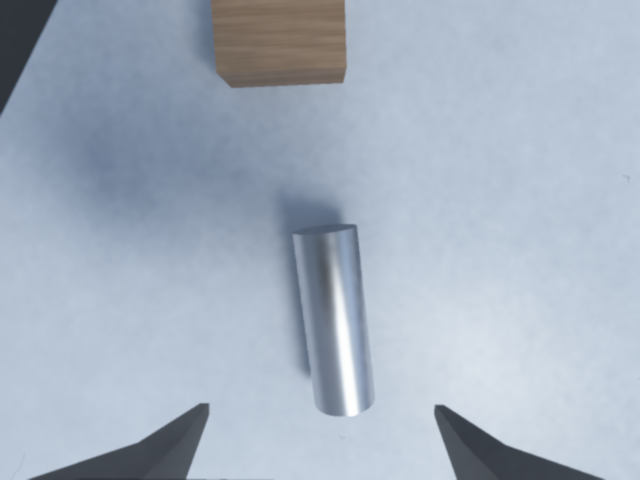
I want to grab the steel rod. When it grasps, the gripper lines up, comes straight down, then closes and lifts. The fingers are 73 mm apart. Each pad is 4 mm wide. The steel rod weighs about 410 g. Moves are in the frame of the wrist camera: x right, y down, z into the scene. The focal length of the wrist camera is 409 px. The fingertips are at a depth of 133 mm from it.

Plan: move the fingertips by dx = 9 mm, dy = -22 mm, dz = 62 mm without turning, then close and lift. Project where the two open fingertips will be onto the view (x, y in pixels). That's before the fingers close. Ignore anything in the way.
[263, 309] and [417, 310]

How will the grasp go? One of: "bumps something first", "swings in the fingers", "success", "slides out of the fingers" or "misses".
success

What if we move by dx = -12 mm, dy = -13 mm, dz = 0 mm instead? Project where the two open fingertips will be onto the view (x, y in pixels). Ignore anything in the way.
[172, 368] and [397, 369]
